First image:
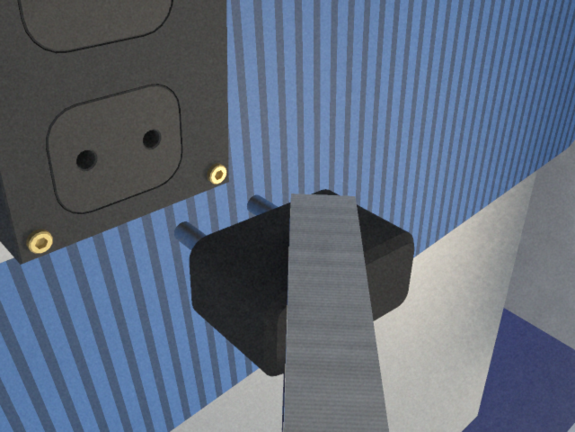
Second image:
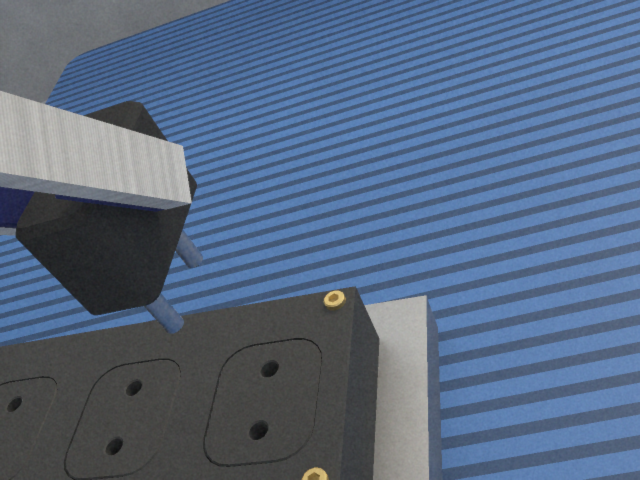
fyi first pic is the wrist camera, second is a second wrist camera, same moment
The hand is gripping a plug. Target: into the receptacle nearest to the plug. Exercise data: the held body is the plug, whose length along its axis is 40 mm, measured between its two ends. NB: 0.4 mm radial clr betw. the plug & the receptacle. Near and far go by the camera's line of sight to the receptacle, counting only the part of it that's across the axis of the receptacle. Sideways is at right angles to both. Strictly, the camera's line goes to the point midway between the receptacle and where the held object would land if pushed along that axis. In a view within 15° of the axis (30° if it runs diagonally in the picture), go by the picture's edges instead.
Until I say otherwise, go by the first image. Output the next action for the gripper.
Swing the plug's tail end 4° farther from the camera, pivoting on its leading end. Move the plug 1 mm down in the image and 1 mm farther from the camera. Then guide it straight in.
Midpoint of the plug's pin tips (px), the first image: [218, 215]
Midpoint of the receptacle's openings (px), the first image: [120, 149]
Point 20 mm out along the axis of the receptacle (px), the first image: [162, 180]
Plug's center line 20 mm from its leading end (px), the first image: [277, 255]
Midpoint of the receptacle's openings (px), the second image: [263, 398]
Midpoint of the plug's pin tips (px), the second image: [186, 293]
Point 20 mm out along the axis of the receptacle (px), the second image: [231, 352]
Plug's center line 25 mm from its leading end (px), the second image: [123, 216]
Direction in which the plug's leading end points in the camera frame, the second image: [0.39, 0.66, 0.64]
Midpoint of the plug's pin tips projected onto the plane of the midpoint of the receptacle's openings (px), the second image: [259, 398]
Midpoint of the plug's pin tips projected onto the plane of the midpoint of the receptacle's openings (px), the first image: [120, 145]

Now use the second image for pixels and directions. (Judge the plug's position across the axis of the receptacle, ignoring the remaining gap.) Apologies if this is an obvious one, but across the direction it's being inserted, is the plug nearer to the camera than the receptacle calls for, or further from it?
further
